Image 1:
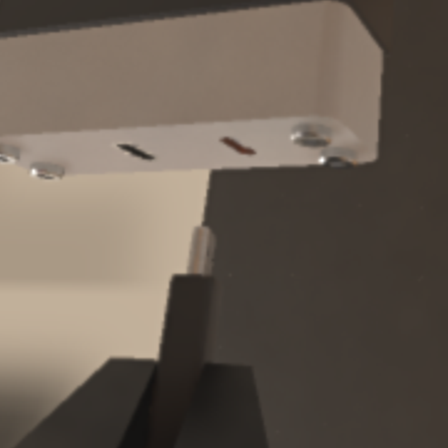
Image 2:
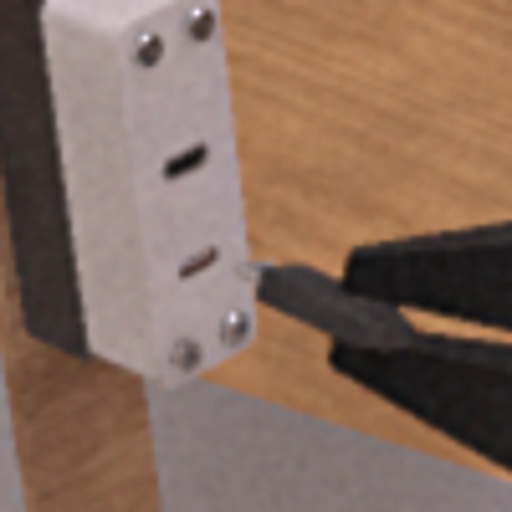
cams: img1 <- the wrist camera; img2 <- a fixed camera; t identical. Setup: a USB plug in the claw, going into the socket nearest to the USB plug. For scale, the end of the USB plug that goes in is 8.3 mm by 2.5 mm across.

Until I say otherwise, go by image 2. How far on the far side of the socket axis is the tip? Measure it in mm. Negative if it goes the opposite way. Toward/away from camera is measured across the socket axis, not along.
-2.2
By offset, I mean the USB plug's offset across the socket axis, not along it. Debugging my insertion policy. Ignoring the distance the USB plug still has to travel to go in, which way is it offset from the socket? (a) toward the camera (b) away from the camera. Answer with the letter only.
a
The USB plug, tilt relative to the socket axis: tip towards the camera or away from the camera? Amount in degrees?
Towards, 1°
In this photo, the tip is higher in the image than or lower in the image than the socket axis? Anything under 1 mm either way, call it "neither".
Higher
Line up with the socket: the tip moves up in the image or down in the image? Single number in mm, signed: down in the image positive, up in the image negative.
+2.7
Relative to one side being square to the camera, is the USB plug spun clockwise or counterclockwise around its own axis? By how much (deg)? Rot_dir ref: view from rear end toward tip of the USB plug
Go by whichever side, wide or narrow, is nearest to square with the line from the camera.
Can't tell exactly from this view: probably between 9° counterclockwise and 45° counterclockwise. A closer look or another angle would help.
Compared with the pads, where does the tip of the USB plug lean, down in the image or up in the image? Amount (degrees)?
Up, 1°
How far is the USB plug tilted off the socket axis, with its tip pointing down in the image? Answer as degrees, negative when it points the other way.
-1
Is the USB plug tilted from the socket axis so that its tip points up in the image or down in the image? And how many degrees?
Up, 1°
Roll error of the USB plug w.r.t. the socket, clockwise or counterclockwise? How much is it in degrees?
Unclear from this view: somewhere between 32° clockwise and 0°. I'd look again from closer, or from another side.
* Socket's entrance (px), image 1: (238, 146)
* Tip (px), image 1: (205, 231)
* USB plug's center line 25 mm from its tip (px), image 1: (178, 419)
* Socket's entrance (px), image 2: (198, 262)
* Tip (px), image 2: (250, 268)
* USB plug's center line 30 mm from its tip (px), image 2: (377, 327)
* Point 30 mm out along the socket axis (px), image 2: (321, 317)
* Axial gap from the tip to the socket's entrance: 13.3 mm
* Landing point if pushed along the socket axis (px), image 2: (196, 244)
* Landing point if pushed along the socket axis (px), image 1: (218, 147)
